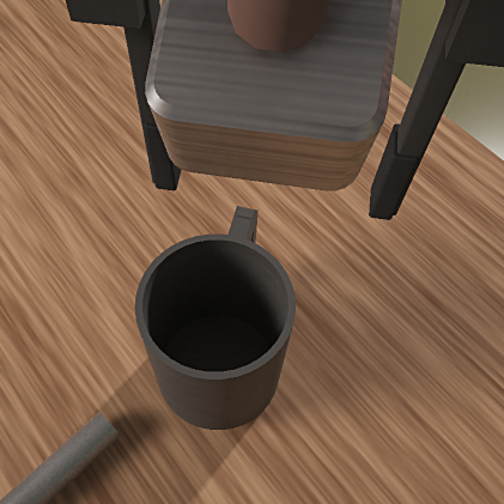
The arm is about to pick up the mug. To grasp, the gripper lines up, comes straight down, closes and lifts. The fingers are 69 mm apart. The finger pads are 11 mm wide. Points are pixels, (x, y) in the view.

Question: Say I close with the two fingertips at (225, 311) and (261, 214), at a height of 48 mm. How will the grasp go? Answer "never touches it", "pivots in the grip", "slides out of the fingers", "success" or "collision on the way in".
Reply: success
